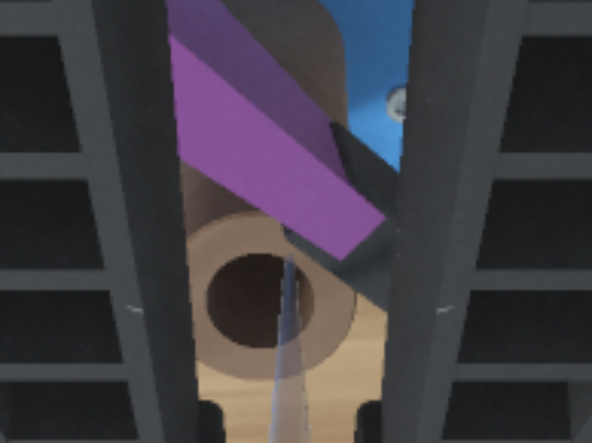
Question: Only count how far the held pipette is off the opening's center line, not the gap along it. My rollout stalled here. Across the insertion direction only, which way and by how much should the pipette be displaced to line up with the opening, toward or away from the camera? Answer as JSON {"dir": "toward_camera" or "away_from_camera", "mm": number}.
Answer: {"dir": "away_from_camera", "mm": 8.9}

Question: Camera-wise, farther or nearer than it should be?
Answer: Nearer

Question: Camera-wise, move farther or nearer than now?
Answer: Farther

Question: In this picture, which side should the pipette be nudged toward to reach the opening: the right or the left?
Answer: It should be nudged toward the left.

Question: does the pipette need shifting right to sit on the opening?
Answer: no

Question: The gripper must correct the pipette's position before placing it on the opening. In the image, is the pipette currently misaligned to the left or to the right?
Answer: To the right
